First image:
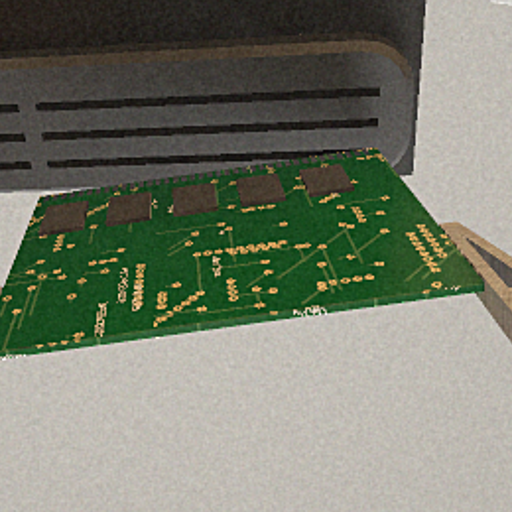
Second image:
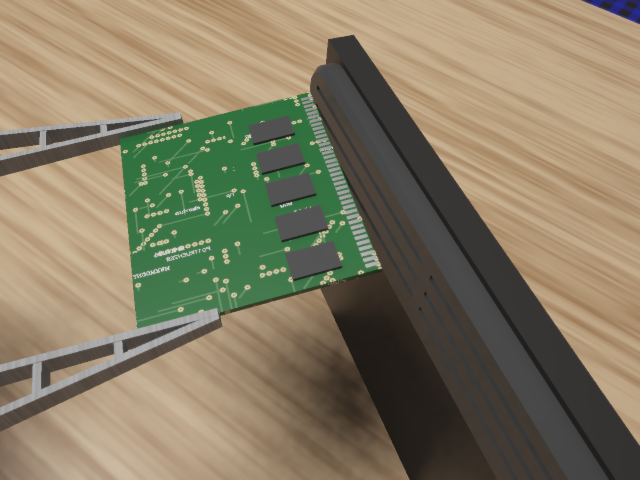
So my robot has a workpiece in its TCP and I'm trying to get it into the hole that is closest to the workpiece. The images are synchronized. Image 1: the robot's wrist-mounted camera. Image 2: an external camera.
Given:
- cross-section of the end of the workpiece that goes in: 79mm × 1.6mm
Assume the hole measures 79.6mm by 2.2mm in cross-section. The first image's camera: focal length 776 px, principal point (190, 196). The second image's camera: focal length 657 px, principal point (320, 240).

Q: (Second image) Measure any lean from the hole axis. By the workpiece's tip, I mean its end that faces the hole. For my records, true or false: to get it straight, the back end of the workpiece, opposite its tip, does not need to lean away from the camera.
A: True
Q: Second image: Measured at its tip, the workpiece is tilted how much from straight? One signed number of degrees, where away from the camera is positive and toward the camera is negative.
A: -12°
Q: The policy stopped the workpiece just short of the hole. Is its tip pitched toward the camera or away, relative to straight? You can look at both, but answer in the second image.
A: Its tip is pitched toward the camera.
